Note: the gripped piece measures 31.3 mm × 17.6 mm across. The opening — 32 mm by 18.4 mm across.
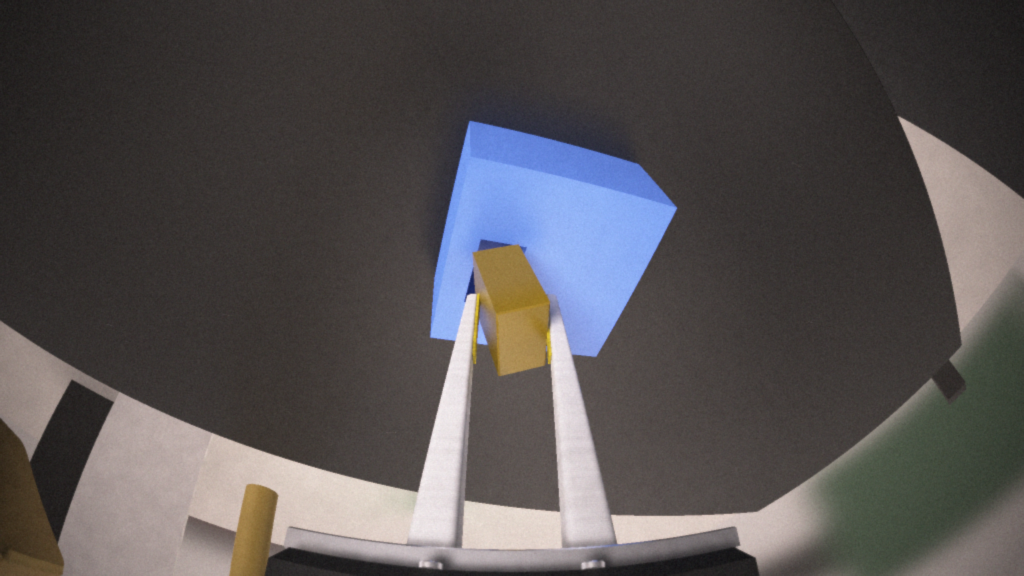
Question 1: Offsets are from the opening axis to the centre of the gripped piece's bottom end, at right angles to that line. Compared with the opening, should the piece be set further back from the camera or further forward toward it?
Further back

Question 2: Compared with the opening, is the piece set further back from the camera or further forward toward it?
Further forward

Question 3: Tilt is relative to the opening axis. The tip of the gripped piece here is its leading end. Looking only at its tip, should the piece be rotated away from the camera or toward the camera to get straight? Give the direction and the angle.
Away from the camera, 2°

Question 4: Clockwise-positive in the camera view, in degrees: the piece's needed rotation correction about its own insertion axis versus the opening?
16°

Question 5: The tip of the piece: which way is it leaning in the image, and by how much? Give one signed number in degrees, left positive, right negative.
11°

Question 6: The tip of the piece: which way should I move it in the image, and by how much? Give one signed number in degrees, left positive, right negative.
-11°

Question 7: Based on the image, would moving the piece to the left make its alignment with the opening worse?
No

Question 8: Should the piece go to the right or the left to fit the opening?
It should go to the left.
